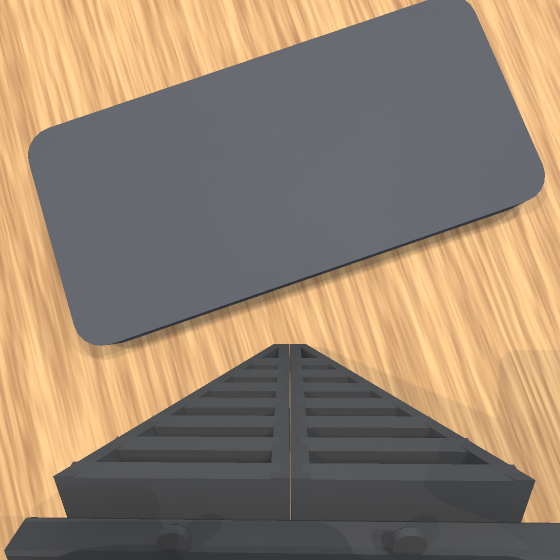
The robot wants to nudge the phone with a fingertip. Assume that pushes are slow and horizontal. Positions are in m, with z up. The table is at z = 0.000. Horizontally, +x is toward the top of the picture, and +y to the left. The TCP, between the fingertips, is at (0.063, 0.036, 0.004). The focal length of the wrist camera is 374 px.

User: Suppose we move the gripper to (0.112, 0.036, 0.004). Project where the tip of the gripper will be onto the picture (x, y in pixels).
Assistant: (290, 203)

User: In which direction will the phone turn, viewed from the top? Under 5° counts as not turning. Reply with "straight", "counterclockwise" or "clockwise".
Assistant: straight

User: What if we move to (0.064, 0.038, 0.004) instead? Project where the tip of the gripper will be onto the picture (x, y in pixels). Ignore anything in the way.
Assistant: (282, 358)

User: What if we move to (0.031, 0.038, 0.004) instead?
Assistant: (285, 478)

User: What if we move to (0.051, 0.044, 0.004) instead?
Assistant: (264, 404)
